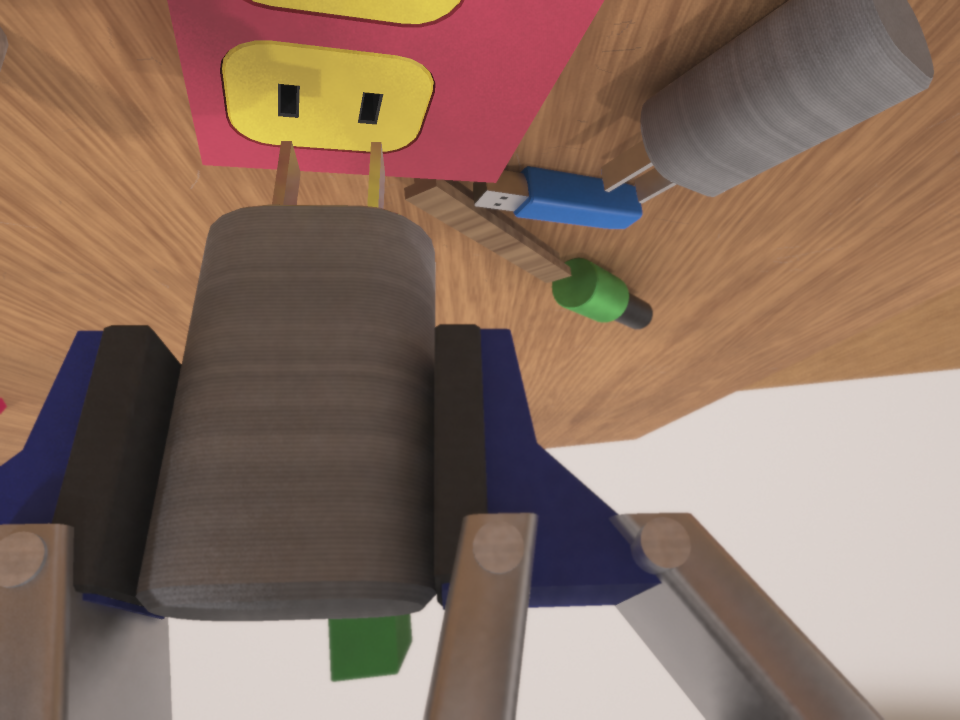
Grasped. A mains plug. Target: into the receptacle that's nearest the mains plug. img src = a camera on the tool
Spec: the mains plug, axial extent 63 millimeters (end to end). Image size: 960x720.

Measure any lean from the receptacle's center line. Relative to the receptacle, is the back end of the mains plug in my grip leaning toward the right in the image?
No

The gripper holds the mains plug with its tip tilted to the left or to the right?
The tip is tilted to the right.

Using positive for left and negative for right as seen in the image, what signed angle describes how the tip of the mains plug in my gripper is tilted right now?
-6°

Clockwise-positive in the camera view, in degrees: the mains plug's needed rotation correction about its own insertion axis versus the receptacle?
13°

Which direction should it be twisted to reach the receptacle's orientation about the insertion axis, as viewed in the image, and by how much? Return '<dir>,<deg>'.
clockwise,13

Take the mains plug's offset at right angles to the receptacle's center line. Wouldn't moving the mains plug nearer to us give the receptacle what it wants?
No

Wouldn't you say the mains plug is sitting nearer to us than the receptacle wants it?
Yes

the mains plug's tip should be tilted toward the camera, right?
yes
